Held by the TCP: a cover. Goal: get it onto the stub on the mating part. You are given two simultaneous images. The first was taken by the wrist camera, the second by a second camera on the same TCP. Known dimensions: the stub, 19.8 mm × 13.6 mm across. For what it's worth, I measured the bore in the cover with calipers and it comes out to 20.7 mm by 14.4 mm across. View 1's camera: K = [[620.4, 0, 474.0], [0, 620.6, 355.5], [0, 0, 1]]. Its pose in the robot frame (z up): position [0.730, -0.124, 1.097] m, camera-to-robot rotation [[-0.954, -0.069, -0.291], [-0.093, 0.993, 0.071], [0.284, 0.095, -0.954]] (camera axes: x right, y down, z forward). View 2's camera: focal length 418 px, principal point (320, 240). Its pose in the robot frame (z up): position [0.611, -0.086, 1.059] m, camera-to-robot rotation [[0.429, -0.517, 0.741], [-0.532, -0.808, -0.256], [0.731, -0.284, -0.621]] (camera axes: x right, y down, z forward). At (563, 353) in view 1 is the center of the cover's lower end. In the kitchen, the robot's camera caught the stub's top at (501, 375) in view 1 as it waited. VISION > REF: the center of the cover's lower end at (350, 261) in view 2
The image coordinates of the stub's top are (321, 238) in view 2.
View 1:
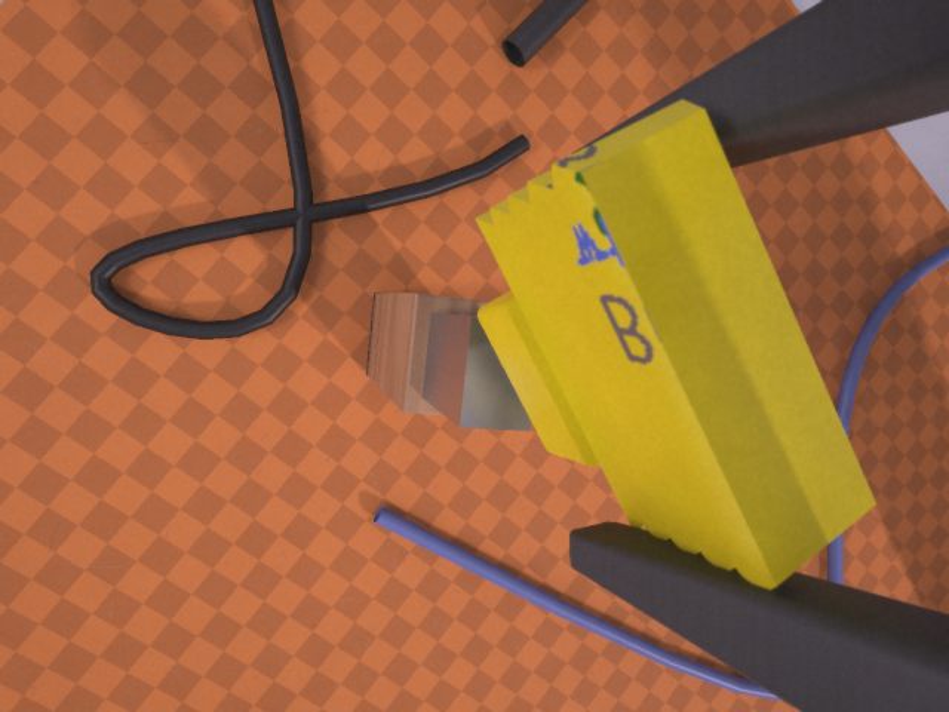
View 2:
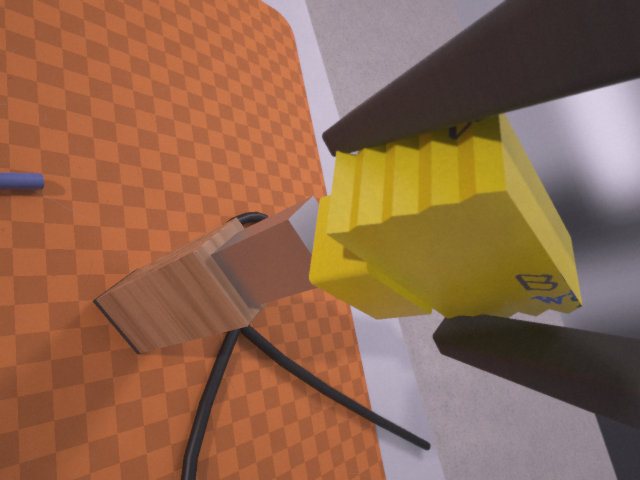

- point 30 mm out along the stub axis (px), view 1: (573, 403)
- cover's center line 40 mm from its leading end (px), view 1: (726, 352)
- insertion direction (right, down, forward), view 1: [-0.28, -0.10, 0.95]
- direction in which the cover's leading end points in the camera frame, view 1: [-0.30, 0.00, 0.95]
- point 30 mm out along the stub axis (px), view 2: (423, 198)
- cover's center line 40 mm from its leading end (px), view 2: (533, 223)
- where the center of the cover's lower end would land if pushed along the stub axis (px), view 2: (320, 270)
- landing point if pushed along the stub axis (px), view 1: (541, 349)
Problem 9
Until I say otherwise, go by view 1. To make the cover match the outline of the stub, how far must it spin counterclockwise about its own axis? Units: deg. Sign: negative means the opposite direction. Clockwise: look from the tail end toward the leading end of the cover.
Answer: -34
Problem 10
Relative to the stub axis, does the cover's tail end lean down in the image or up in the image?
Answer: up
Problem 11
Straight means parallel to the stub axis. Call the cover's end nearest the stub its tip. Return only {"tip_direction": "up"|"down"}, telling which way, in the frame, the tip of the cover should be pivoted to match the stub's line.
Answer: {"tip_direction": "up"}
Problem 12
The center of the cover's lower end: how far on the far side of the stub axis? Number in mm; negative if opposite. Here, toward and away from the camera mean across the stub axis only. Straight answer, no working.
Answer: +6.0
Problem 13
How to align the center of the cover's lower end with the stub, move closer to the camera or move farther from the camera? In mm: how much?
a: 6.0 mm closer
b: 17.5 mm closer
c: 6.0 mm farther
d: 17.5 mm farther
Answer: a
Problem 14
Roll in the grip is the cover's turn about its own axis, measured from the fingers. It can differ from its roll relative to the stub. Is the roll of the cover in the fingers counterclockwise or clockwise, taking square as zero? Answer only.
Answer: counterclockwise
